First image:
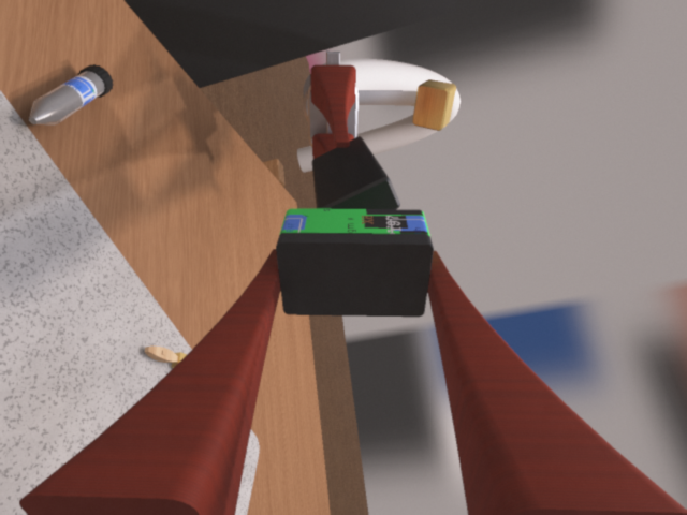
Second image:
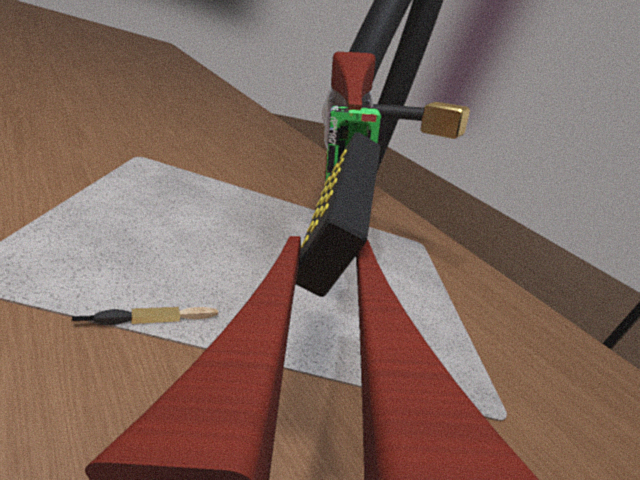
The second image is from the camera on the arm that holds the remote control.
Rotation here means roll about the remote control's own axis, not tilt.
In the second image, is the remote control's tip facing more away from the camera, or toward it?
Away

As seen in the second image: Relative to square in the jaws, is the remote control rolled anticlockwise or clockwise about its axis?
Clockwise

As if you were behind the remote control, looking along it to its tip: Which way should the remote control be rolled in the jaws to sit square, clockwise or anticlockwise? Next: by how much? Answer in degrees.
Anticlockwise, 25.8°

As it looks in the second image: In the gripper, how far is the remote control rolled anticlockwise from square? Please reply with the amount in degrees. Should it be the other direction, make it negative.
-25.8

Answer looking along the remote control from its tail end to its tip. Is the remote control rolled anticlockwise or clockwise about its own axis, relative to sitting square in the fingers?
Clockwise
